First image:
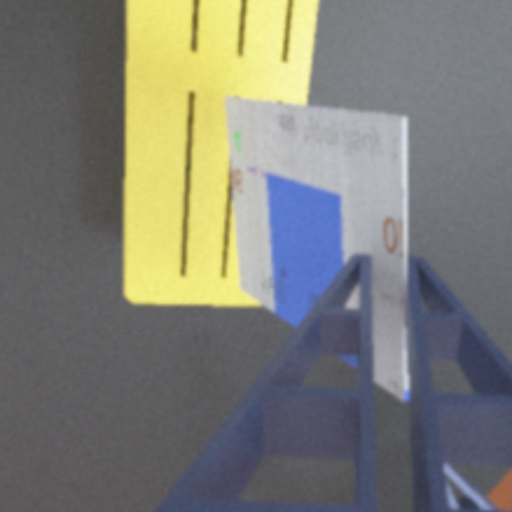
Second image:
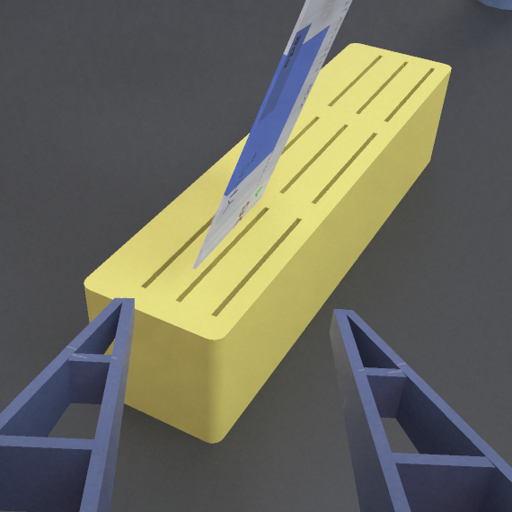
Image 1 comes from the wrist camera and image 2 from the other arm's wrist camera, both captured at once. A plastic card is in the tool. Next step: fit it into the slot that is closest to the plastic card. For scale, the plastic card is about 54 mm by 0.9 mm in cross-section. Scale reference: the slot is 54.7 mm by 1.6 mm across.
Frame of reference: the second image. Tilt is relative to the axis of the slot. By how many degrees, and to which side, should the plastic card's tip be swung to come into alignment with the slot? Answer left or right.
19 degrees, right

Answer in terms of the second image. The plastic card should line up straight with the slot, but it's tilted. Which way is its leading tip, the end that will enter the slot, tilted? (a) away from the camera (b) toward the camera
b

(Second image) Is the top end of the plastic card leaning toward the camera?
No

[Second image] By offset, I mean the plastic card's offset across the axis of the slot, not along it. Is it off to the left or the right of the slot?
right

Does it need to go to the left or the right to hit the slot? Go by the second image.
left

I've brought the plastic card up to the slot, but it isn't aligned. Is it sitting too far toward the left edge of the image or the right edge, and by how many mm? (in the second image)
The right edge, 1.0 mm

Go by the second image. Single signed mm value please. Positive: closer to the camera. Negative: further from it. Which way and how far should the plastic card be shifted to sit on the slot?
0.9

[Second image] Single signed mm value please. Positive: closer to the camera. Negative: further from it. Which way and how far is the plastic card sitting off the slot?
-0.9

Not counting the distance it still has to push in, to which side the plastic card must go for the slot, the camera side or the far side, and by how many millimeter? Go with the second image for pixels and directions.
To the camera side, 0.9 mm.

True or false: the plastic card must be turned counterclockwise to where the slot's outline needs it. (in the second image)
False

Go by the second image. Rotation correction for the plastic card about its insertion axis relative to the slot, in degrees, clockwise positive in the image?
+6

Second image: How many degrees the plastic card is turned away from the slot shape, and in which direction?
6° counterclockwise
